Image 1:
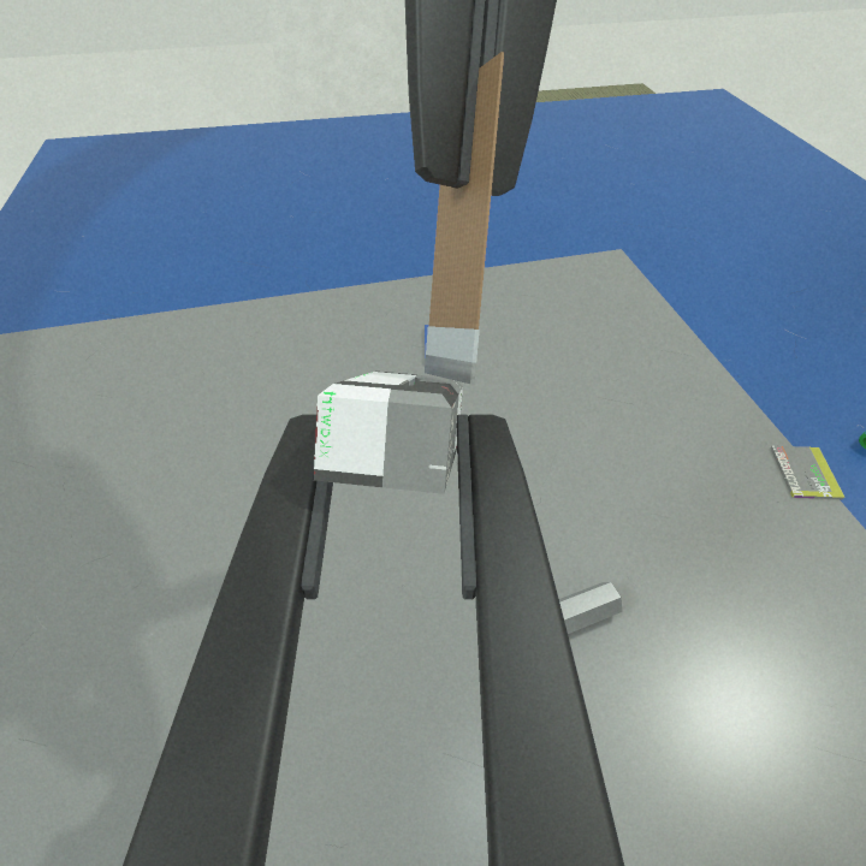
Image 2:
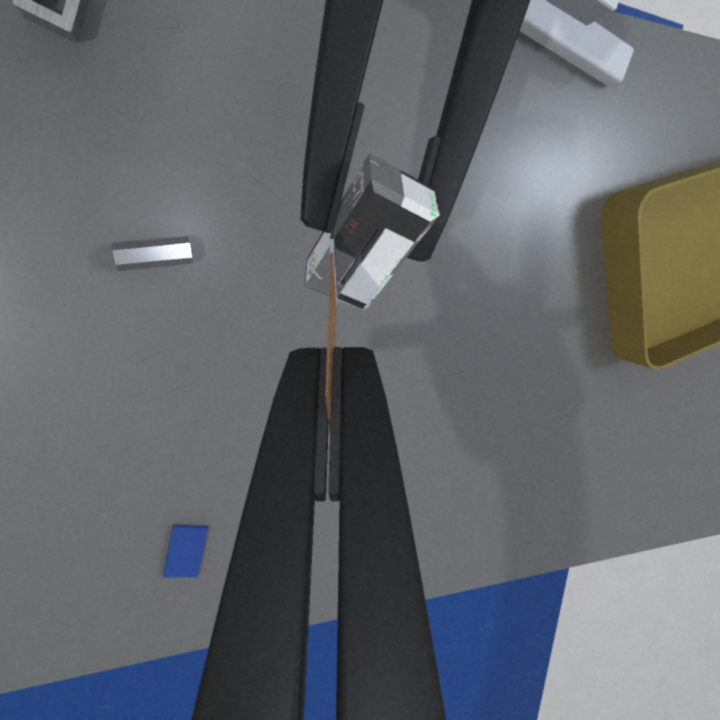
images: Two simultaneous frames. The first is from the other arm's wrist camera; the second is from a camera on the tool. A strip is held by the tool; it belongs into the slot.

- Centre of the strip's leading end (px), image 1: [447, 378]
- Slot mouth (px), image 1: [413, 380]
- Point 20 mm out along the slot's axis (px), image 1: [421, 275]
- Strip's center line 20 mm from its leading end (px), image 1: [456, 275]
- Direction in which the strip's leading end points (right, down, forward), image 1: [-0.08, 0.98, 0.17]
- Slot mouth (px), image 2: [359, 259]
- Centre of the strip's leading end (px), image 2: [334, 261]
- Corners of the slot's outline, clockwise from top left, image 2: [376, 229], [382, 232], [344, 286], [339, 283]
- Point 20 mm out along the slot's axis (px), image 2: [361, 306]
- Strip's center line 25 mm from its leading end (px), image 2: [332, 322]
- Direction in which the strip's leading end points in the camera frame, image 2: [-0.02, -0.75, 0.66]
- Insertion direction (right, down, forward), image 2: [-0.02, -0.76, 0.65]
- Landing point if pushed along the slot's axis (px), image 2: [334, 259]
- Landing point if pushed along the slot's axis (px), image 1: [447, 381]

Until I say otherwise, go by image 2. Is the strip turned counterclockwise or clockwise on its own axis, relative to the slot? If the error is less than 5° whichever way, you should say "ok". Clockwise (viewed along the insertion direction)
Counterclockwise

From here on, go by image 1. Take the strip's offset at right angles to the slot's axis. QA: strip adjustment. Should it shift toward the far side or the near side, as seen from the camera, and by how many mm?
Near side, 3.0 mm
